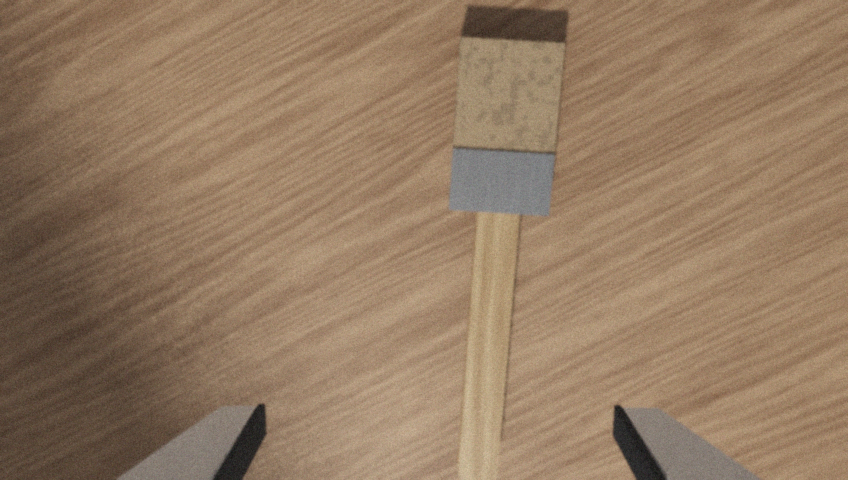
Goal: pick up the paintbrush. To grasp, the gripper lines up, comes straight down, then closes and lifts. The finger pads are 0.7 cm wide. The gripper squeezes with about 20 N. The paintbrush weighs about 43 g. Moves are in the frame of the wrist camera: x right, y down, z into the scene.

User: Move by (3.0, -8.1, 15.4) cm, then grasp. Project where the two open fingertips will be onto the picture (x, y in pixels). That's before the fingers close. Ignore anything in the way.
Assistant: (419, 135) and (583, 135)

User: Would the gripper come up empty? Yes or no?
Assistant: No

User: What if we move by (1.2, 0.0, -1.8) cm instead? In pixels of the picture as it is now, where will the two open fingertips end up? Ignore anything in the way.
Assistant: (310, 444) and (709, 447)

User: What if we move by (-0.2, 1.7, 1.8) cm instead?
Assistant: (274, 470) and (580, 472)

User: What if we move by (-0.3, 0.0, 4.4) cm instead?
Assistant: (292, 375) and (555, 376)
